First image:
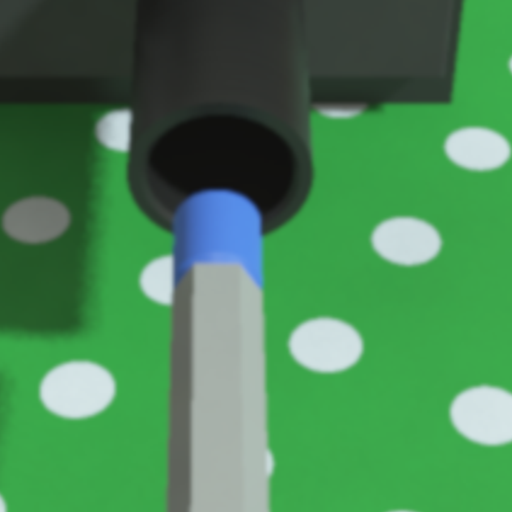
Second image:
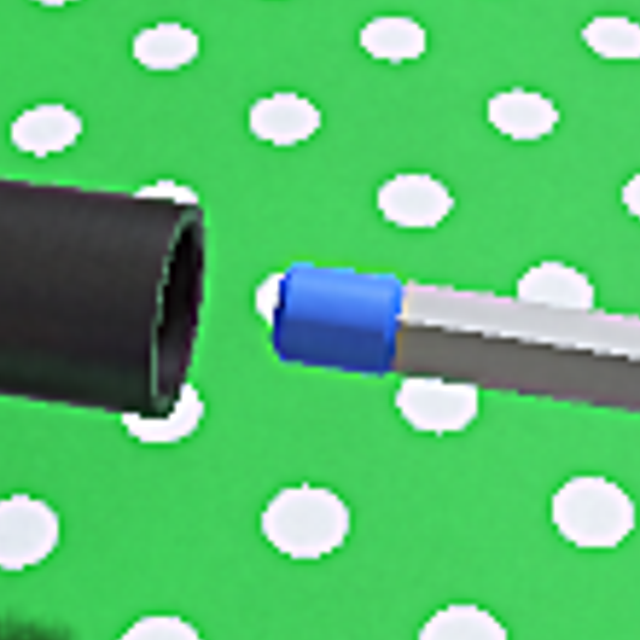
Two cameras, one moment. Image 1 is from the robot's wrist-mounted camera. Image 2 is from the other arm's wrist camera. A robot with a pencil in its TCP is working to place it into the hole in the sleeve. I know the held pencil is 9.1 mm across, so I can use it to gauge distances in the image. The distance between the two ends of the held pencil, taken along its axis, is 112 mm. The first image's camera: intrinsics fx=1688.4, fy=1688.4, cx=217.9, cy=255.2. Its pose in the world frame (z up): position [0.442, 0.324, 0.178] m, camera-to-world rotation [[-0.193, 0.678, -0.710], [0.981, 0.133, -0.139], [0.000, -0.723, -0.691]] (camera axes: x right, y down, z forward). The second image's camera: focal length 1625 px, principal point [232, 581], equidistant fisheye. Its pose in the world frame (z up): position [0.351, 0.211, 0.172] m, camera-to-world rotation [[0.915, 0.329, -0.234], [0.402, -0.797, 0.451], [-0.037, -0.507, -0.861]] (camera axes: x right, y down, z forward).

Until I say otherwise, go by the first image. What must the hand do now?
It's lined up and straight, so slide it straight in.
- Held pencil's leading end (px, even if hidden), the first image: [216, 217]
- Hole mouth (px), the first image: [220, 176]
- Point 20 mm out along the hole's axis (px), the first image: [220, 304]
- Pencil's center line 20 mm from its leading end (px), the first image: [217, 355]
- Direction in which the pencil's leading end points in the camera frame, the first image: [0.00, -0.68, 0.73]
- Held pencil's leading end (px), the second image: [279, 311]
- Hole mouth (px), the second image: [180, 311]
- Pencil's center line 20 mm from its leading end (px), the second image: [496, 343]
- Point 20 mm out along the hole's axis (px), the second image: [391, 343]
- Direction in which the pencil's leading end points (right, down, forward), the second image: [-0.98, -0.16, 0.15]
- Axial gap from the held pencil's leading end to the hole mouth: 9.6 mm
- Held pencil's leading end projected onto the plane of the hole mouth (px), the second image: [177, 296]
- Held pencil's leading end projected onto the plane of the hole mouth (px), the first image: [216, 158]
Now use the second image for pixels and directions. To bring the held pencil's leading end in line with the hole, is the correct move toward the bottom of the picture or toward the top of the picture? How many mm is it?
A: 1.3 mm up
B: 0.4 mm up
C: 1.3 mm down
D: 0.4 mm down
C
